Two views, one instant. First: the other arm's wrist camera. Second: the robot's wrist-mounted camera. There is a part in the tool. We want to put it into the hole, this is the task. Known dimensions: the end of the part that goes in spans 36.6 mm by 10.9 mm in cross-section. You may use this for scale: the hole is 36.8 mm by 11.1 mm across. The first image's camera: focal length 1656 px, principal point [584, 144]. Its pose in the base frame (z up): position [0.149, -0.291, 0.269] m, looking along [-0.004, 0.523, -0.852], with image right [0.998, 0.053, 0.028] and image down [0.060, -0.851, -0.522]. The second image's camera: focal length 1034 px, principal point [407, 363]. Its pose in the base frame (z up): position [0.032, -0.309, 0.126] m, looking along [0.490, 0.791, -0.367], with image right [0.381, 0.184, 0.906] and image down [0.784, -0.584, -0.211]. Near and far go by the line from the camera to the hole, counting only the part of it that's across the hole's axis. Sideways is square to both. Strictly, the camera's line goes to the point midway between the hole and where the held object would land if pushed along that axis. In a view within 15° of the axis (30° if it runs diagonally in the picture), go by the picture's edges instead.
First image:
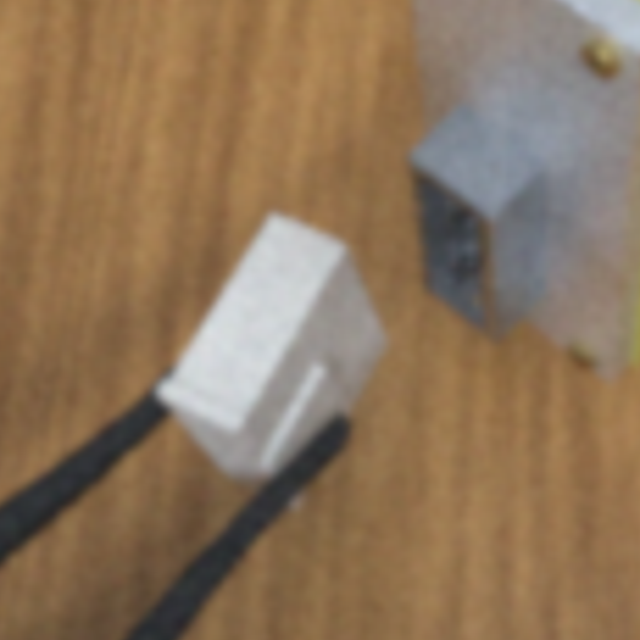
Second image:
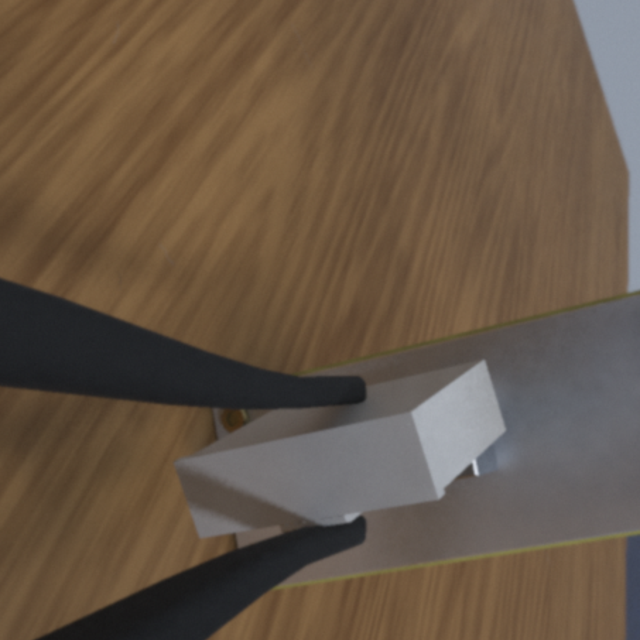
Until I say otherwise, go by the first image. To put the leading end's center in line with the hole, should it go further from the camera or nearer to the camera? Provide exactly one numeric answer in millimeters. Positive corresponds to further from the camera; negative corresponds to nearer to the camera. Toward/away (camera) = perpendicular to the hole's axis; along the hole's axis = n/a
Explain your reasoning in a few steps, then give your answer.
The first image: leading end at [335, 280], hole at [453, 257]
The second image: leading end at [388, 417], hole at [358, 452]
Let g be the gap along the axis, d the offset away from the first image's camera, and s the offset downward in the first image
s ≈ -9.5 mm
In the first image it looks 13.8 mm out along the axis: 0.95 g + 0.32 d + 0.01 s = 13.8
In the second image it looks -5.5 mm out along the axis: 0.43 g + 0.84 d + 0.33 s = -5.5
Solving: g = 18.8 mm, d = -12.4 mm
Answer: +12.4
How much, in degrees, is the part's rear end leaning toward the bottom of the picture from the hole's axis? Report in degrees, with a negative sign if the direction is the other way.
+15
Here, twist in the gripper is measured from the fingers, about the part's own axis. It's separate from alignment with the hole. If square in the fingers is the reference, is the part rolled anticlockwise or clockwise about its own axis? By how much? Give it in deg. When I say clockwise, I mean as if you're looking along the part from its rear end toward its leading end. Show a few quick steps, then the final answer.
Across its leading end, its midline runs from [301, 265] to [369, 296]
Square in the fingers, that would run from [300, 262] to [369, 299]
So it's rolled about 12° anticlockwise
Answer: anticlockwise, 12°
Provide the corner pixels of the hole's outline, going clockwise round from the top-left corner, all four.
[418, 173], [478, 218], [484, 331], [432, 290]
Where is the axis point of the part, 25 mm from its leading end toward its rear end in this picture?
[241, 440]
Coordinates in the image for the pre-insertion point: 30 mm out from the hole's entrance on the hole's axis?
[311, 399]
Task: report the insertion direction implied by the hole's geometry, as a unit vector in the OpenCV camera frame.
[0.64, -0.65, 0.42]
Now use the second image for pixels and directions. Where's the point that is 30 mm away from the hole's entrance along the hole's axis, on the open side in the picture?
[273, 468]
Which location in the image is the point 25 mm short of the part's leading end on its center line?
[306, 473]
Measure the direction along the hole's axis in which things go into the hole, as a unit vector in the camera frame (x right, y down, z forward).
[0.38, 0.00, 0.93]
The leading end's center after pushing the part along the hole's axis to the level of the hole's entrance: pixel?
[431, 411]
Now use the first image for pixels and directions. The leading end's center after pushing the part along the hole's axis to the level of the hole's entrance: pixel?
[427, 191]
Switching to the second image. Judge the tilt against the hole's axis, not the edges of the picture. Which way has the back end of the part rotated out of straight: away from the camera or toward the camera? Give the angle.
Away from the camera, 6°
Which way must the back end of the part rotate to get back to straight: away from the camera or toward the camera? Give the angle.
Toward the camera, 6°
